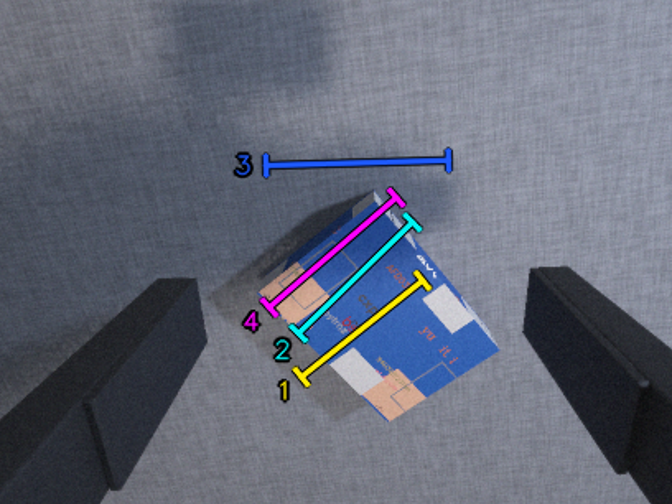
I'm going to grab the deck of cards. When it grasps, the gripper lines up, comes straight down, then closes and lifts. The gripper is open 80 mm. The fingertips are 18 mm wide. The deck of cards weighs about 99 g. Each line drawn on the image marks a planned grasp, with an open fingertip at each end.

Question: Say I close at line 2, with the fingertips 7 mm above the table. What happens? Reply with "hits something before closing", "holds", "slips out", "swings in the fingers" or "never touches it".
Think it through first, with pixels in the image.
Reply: Open fingertips: (298, 333) and (412, 222)
Way in: clear.
The fingers overlap it by 12 mm from their tips.
Width at the pads: 70 mm
Once gripped, the pads press on it about 5° from head-on.
Weight: about 99 g
Center of mass: (381, 311), 21 mm horizontally from the middle of where it's gripped
The pads can hold that.
Answer: holds
